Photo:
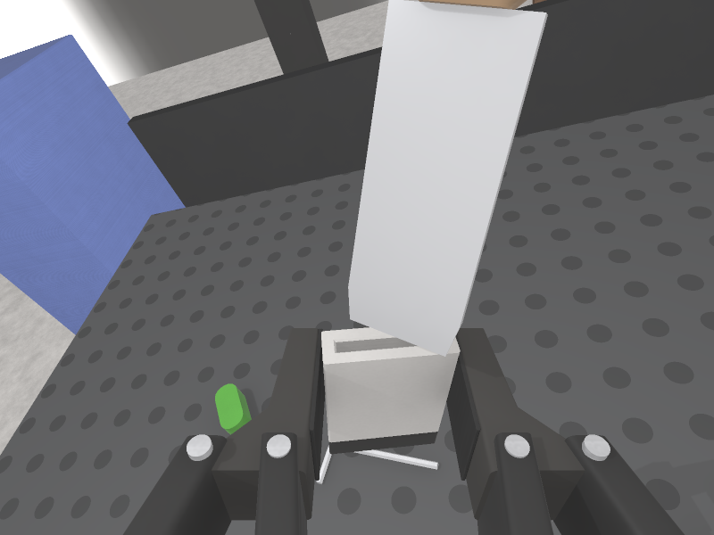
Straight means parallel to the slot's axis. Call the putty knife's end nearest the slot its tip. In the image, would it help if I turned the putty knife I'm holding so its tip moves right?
Yes
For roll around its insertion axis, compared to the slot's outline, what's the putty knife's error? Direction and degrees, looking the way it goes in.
Clockwise 35°
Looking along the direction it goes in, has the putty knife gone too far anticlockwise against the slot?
No
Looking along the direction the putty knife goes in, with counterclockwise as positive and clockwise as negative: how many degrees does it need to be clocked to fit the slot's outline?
35°
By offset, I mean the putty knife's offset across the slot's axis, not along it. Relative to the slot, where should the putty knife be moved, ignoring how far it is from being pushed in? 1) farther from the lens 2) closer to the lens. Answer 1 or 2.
1
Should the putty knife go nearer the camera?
No
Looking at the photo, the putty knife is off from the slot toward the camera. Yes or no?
Yes
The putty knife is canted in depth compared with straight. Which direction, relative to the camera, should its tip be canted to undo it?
Away from the camera
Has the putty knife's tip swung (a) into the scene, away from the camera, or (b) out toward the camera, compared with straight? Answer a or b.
b
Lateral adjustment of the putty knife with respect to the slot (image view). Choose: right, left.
Left
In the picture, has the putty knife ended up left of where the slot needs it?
No
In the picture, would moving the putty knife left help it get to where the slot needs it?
Yes
